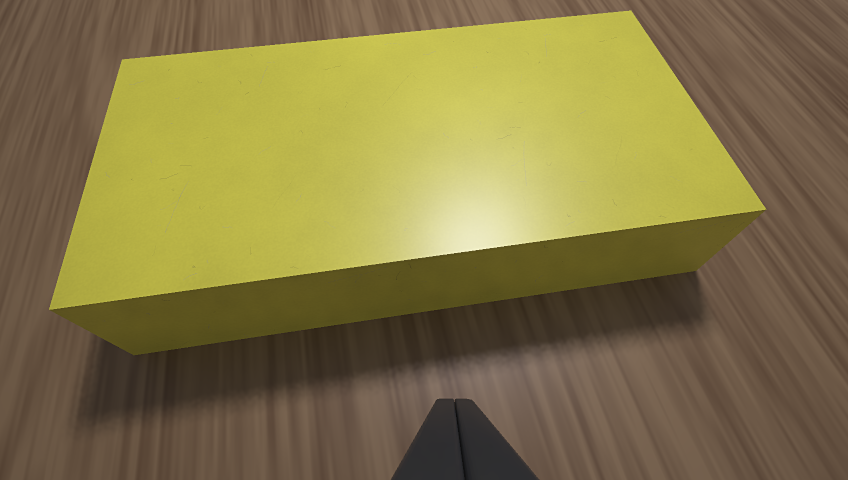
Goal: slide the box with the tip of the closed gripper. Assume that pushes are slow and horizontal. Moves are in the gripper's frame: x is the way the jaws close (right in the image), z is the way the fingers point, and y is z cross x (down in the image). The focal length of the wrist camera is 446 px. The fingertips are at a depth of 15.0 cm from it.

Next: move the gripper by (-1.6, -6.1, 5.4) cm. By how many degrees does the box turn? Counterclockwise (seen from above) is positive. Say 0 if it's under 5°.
0

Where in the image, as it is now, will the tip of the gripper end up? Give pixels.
(413, 204)

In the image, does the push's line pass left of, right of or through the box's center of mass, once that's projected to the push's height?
Through it

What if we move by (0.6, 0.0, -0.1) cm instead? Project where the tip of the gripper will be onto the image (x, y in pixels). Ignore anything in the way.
(472, 406)
